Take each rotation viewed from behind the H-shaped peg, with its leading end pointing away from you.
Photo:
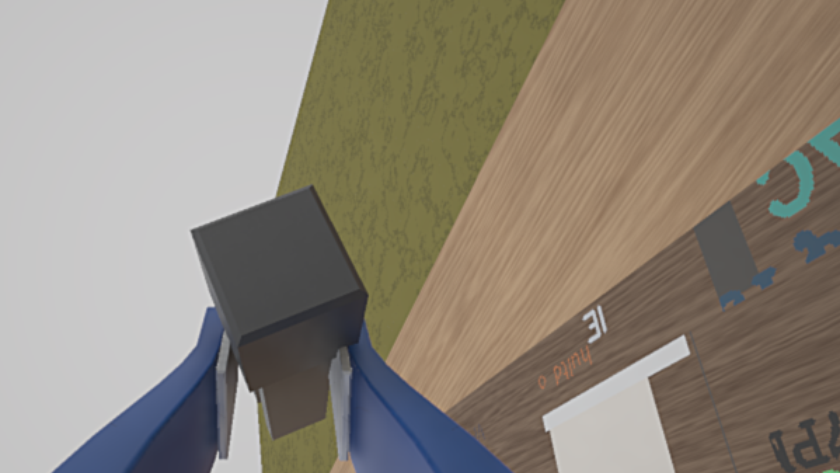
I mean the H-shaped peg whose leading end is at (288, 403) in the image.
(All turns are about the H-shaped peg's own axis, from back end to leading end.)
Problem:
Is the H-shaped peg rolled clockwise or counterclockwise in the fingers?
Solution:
Counterclockwise
